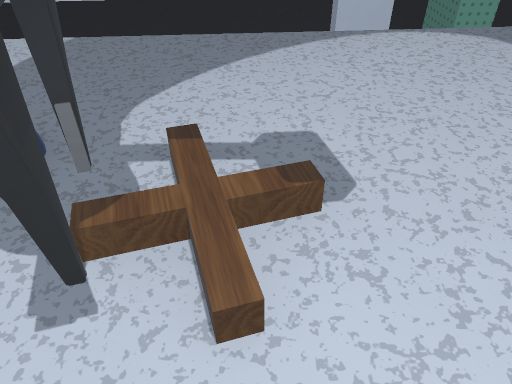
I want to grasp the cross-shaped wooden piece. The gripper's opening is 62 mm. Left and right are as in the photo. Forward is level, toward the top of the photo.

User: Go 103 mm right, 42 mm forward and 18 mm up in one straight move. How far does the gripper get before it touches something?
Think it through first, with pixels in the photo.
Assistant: Path of the gripper's tip: (81, 216) to (334, 121)
Height above the table: 27 mm to 45 mm
Nothing is in the way.
Answer: All the way
